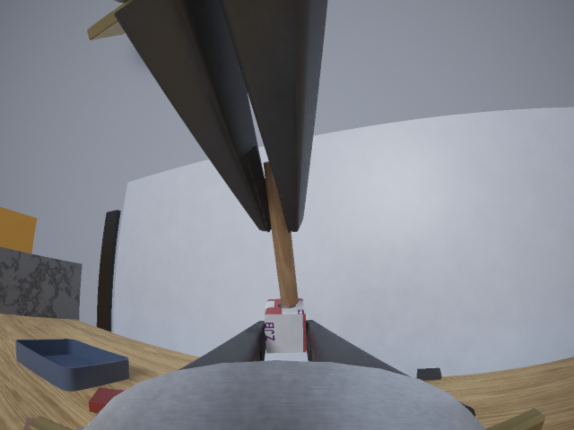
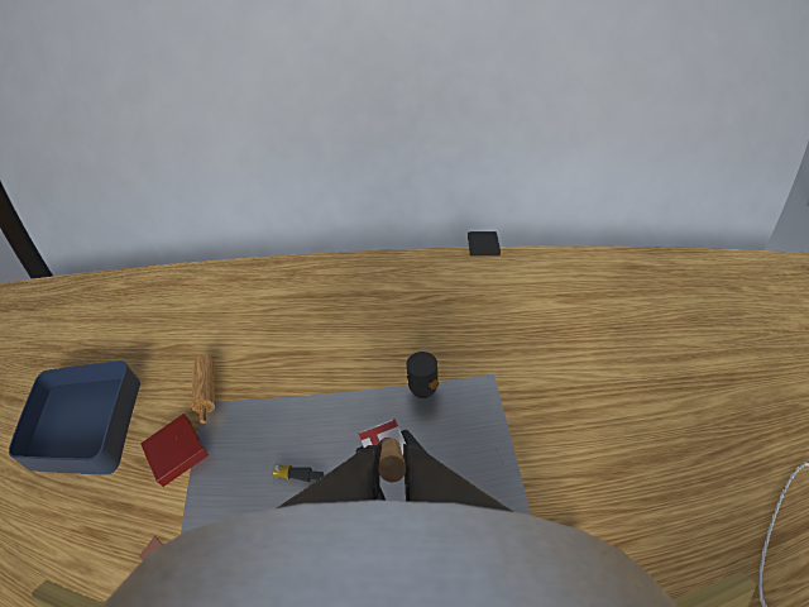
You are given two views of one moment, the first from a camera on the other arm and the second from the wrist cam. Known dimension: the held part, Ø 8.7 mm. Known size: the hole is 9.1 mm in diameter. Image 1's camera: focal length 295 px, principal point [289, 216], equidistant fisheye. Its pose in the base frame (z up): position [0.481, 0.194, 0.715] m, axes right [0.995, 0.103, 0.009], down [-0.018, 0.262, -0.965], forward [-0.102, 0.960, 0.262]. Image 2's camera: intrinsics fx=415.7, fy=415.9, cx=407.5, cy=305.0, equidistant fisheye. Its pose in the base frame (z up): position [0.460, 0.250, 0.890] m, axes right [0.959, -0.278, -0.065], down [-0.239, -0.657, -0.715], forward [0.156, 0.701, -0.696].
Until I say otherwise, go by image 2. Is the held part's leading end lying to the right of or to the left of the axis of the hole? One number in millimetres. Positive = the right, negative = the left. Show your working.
Tip at [391, 447], hole at [387, 446]
Gap along the axis ≈ 2.5 mm
Pushed straight in, it lands at [391, 447]
Its miss has a component of 3.8 px to the right
Scale that way ≈ 2.09 px/mm
Offset = 3.8 / 2.09 = 1.8 mm
=> 1.8

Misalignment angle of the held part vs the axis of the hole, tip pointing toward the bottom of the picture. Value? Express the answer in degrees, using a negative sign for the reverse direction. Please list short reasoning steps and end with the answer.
Tip at [391, 447]
50 mm back along its center line: [391, 461]
If it were straight, that would be at [388, 424]
The difference has a component of 35.7 px toward the bottom of the picture
At about 2.72 px/mm, that's 35.7 / 2.72 = 13.1 mm
Its rear end leans asin(13.1 / 50) = 15° that way, so its tip points toward the top of the picture
=> -15

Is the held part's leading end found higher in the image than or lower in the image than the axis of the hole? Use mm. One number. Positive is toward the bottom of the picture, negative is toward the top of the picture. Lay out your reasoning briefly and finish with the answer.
Tip at [391, 447], hole at [387, 446]
Gap along the axis ≈ 2.5 mm
Pushed straight in, it lands at [391, 447]
Its miss has a component of 1.4 px toward the bottom of the picture
Scale that way ≈ 2.02 px/mm
Offset = 1.4 / 2.02 = 0.7 mm
=> 0.7

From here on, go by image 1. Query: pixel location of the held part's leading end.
[289, 301]

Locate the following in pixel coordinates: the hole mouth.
[287, 305]

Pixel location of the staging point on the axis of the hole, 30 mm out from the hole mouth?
[285, 246]

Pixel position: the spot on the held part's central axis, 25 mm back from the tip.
[284, 256]

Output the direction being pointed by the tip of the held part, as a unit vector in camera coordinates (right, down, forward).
[0.10, 0.95, 0.29]

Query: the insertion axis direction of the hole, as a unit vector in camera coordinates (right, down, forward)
[0.02, 1.00, 0.04]

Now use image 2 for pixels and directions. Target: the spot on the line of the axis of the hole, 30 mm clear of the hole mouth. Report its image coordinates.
[385, 434]

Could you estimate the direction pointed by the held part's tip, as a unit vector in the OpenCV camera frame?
[-0.04, 0.24, 0.97]

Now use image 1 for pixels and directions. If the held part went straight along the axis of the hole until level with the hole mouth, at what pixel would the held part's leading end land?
[289, 306]
